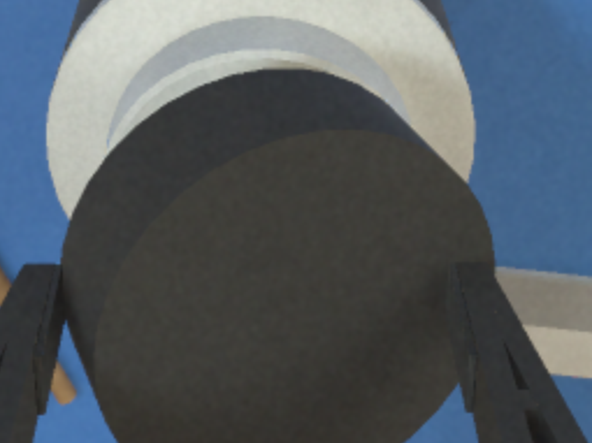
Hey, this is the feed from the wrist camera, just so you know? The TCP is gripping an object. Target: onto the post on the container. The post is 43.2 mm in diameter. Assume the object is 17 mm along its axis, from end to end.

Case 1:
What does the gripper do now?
Swing the object's back end 20° to the left, pivoting on its leading end. Move the object 1.1 mm to the right. Then guide it straight on.

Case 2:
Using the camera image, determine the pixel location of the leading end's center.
(253, 247)

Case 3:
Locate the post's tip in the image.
(261, 199)

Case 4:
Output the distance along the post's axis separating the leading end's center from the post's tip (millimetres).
11.3 mm

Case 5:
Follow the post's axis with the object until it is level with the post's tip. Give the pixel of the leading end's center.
(253, 201)

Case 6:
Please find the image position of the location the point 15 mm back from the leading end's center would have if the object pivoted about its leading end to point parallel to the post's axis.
(253, 319)
